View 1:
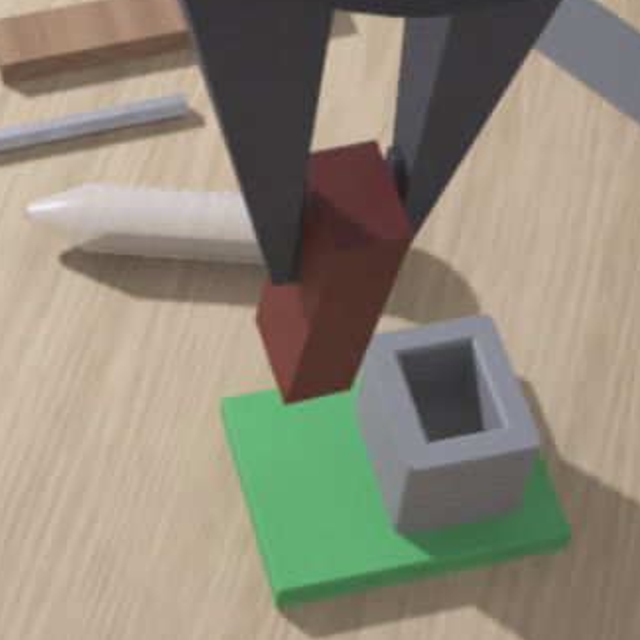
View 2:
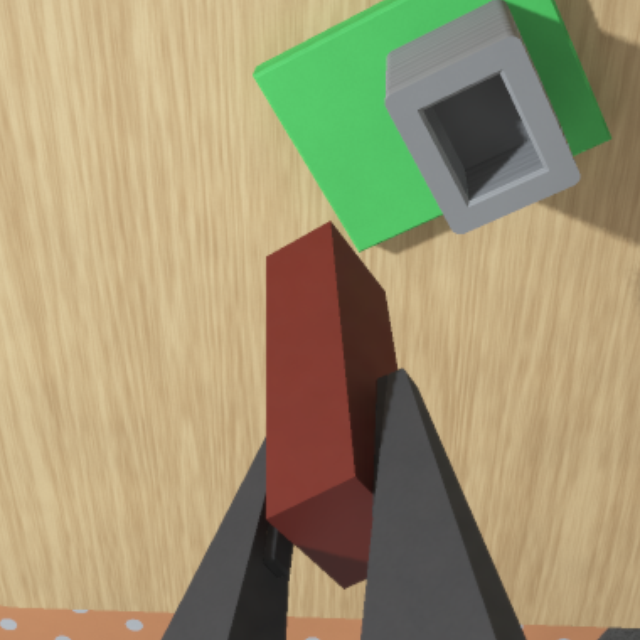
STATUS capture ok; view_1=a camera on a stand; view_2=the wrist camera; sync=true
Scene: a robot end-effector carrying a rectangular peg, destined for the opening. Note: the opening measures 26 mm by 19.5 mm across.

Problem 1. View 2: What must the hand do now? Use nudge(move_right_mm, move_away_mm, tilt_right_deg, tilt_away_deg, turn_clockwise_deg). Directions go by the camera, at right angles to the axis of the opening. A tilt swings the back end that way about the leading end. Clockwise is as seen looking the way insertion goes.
nudge(36.3, -18.0, -6, -6, 4)
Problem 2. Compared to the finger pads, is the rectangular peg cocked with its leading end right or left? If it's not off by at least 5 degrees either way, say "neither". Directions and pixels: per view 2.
neither
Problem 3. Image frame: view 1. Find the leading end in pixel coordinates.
[302, 354]
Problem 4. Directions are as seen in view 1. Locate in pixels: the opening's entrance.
[451, 389]
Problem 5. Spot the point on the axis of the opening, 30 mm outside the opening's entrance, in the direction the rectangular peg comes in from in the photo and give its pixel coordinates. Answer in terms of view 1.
[468, 319]
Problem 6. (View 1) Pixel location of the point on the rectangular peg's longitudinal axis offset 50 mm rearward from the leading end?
[338, 246]
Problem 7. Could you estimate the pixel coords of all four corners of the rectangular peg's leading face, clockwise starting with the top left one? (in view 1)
[254, 318], [320, 304], [350, 390], [283, 405]
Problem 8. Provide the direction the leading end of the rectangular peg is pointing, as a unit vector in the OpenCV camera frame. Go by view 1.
[-0.12, 0.45, 0.88]
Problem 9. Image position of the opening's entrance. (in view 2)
[484, 141]
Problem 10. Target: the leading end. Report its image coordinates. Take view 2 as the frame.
[327, 274]
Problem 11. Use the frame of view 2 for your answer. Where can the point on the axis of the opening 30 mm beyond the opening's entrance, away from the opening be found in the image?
[495, 196]
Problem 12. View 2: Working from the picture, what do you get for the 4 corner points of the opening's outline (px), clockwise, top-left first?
[422, 112], [500, 74], [544, 169], [469, 202]
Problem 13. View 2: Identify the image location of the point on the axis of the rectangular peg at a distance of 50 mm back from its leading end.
[341, 441]
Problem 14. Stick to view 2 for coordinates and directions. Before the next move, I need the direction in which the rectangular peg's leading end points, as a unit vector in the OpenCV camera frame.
[-0.10, -0.60, 0.79]
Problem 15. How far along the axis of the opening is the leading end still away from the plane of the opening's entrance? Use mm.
29.4 mm
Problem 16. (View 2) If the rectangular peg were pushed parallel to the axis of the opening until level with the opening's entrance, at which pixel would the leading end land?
[334, 213]
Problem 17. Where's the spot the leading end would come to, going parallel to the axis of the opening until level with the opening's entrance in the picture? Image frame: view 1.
[294, 422]
